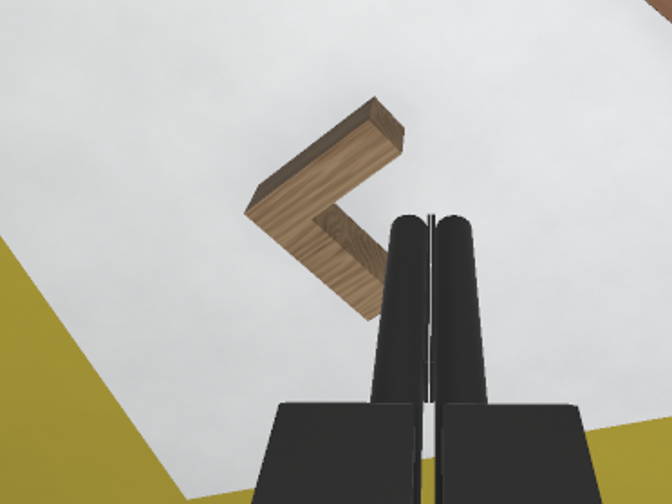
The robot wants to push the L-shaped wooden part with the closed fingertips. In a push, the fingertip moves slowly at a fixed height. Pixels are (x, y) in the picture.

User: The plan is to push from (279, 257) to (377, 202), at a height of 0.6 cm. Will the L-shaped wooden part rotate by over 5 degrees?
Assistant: Yes.
